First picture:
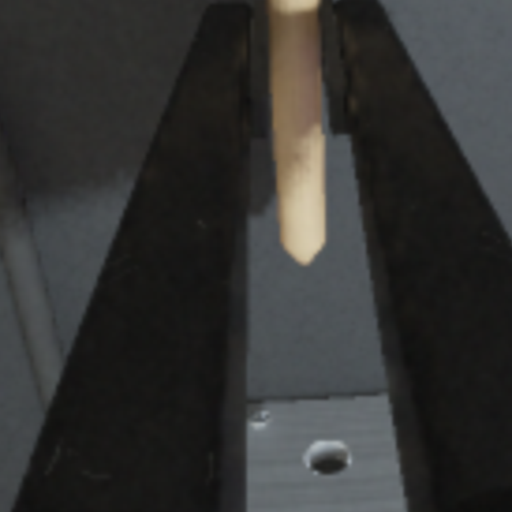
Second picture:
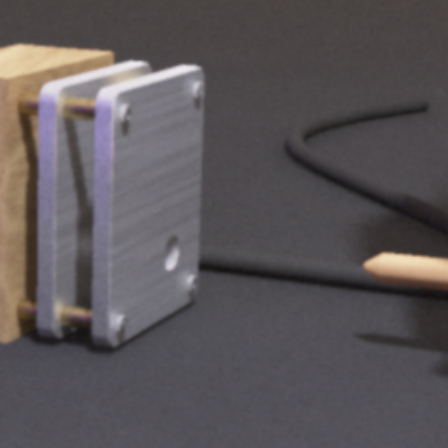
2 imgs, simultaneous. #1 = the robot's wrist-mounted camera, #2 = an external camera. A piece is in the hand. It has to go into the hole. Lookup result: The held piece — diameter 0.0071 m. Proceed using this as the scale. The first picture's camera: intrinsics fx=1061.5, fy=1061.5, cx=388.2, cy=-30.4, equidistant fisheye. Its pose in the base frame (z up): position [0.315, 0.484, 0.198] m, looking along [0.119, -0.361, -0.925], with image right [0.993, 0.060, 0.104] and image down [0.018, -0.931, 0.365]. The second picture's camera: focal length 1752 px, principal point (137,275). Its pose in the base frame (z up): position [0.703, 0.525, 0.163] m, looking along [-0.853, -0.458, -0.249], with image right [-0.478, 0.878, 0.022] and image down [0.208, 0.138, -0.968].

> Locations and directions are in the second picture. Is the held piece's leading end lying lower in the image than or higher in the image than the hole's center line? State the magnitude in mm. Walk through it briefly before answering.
Tip at (365,266), hole at (171,252)
Gap along the axis ≈ 49.2 mm
Pushed straight in, it lands at (174,242)
Its miss has a component of 9.5 px toward the top of the picture
Scale that way ≈ 4.03 px/mm
Offset = 9.5 / 4.03 = 2.4 mm
So: Higher, 2.4 mm

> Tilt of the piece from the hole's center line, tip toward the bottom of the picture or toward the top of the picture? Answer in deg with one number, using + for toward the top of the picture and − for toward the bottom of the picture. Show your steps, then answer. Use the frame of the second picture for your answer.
Tip at (365,266)
10 mm back along its center line: (406,270)
If it were straight, that would be at (406,271)
The difference has a component of 0.9 px toward the top of the picture
At about 4.26 px/mm, that's 0.9 / 4.26 = 0.2 mm
Its tail end leans asin(0.2 / 10) = 1° that way, so its tip points toward the bottom of the picture
So: -1
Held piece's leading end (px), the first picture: (304,259)
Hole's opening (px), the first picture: (328,456)
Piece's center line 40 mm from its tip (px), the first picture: (294,34)
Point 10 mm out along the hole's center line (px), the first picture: (325,420)
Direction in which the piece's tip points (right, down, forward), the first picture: [0.00, 0.92, 0.39]
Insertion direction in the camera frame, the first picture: [0.01, 0.93, 0.37]
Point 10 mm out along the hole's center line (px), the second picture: (209,256)
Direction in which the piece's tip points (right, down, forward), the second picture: [-0.90, -0.10, 0.41]
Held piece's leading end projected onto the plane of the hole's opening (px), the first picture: (319,465)

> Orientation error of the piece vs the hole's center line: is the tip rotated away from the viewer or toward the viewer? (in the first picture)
Away
